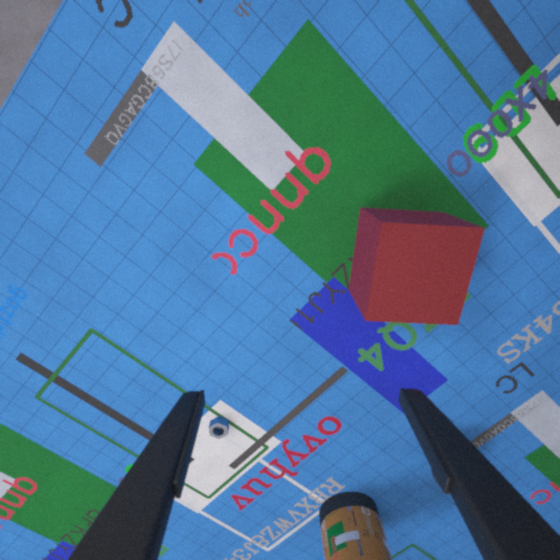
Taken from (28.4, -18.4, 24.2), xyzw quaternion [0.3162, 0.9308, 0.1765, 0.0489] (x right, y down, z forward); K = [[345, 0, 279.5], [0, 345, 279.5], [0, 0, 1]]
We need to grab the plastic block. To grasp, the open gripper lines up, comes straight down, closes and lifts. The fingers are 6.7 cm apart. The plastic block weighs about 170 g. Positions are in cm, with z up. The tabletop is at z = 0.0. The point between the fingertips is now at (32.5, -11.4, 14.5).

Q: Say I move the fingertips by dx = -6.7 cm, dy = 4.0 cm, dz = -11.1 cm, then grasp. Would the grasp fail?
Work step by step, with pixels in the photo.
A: Open fingertips: (357, 267) and (461, 266)
Their height above the table: 3.4 cm
Way in: clear.
The fingers overlap it by 1.7 cm from their tips.
Width at the pads: 5.9 cm
Once gripped, the pads press on it head-on.
Weight: about 170 g
Center of mass: (406, 263), 0.1 cm horizontally from the middle of where it's gripped
The pads can hold that.
Answer: No.

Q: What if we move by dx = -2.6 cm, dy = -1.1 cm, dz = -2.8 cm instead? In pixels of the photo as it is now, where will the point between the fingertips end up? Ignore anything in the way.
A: (334, 297)

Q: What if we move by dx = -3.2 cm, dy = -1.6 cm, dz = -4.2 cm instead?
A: (333, 266)

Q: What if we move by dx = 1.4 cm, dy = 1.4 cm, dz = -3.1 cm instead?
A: (290, 385)

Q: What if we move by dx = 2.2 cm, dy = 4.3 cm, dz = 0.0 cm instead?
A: (321, 492)
